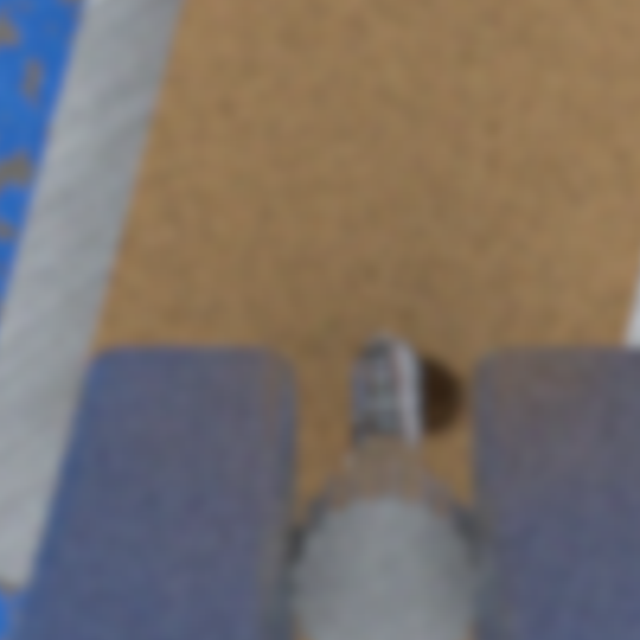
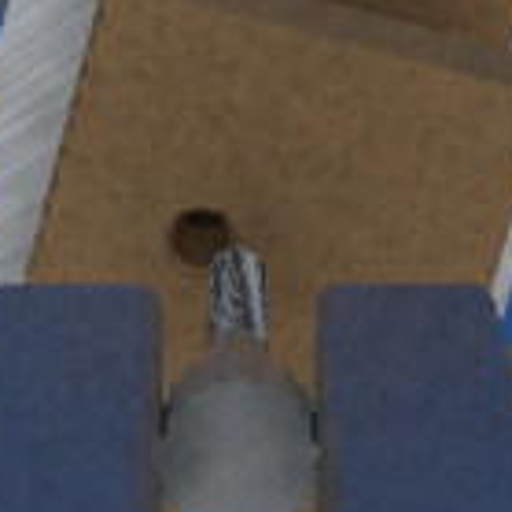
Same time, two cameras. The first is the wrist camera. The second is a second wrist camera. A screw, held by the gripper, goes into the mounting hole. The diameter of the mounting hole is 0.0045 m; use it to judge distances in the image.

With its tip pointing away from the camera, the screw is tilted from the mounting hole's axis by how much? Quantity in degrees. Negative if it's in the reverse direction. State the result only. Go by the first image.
-8

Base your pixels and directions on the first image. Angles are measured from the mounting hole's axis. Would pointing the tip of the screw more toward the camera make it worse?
Yes

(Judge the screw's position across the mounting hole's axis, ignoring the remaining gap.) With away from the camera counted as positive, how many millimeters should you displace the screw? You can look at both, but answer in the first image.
2.3 mm

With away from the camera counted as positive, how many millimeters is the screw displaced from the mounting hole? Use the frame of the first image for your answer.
-2.3 mm

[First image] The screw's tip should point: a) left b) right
a
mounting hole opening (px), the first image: (427, 400)
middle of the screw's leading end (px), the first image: (385, 367)
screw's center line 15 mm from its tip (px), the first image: (385, 487)
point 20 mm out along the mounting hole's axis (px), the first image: (444, 515)
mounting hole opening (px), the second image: (201, 243)
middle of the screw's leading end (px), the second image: (238, 273)
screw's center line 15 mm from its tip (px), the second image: (238, 374)
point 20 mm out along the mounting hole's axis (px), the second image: (187, 423)
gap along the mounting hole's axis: 0.4 mm
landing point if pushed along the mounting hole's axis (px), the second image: (238, 270)
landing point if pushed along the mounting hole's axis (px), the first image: (385, 365)

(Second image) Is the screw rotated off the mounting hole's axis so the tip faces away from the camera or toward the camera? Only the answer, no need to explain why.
away

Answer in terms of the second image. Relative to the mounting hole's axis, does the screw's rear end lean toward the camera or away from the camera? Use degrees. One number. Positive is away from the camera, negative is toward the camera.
-8
